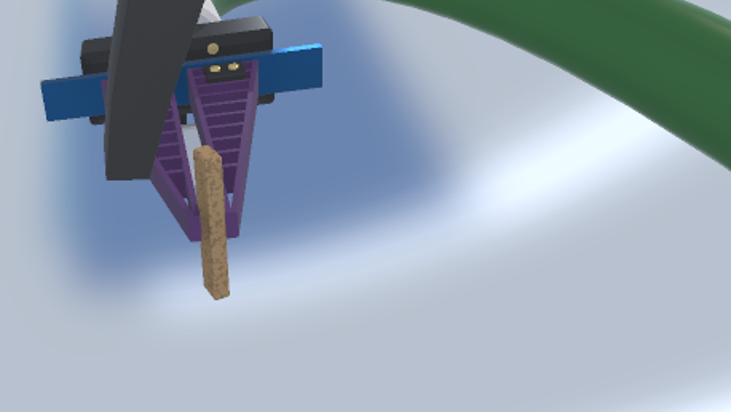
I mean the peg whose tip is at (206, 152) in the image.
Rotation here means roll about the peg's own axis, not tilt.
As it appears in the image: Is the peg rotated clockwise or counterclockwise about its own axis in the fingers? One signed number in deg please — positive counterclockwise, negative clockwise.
19.7
